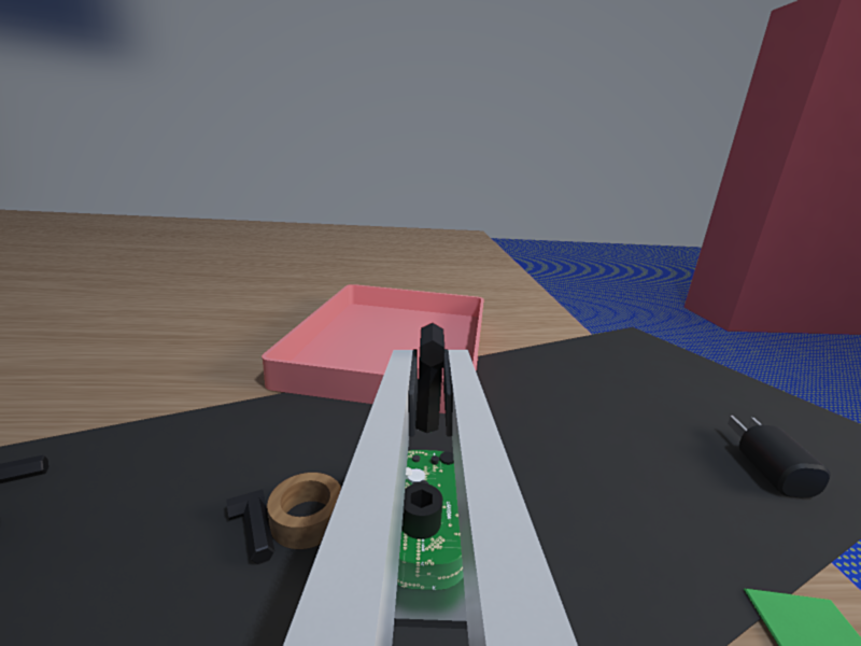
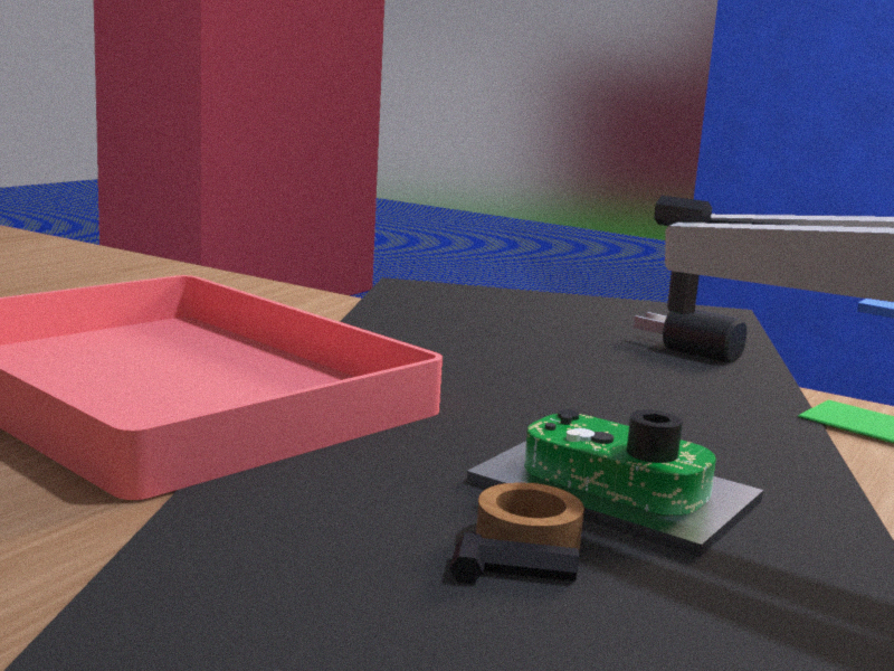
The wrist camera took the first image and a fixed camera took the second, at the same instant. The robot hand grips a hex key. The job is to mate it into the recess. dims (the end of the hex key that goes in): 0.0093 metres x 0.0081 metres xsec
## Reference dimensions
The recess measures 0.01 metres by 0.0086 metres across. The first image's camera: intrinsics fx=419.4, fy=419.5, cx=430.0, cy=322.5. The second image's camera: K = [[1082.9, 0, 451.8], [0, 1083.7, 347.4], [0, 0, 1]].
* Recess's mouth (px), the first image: x=421, y=498
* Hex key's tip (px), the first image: x=426, y=426
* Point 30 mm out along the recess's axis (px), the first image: x=425, y=435
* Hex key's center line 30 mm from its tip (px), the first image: x=431, y=349
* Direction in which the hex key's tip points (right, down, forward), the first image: [-0.06, 0.93, 0.37]
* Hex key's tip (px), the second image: x=680, y=311
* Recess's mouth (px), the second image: x=656, y=418
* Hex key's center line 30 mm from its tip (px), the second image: x=691, y=216
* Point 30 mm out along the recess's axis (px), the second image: x=666, y=329
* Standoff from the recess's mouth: 36.6 mm
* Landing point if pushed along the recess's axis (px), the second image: x=667, y=420
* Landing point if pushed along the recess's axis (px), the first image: x=422, y=505
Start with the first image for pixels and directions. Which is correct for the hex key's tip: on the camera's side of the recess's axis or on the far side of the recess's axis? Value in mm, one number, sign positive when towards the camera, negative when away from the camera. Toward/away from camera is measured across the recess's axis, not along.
3.7
